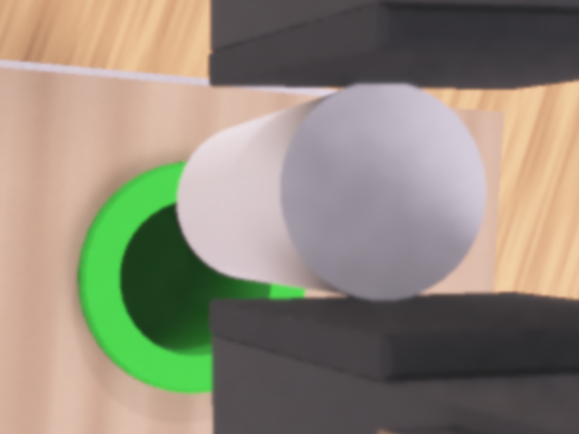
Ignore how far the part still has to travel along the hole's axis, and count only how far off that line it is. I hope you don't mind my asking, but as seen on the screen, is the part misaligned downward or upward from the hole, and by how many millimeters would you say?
Upward, 7 mm
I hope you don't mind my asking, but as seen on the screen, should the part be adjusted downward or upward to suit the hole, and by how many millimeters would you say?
Downward, 7 mm
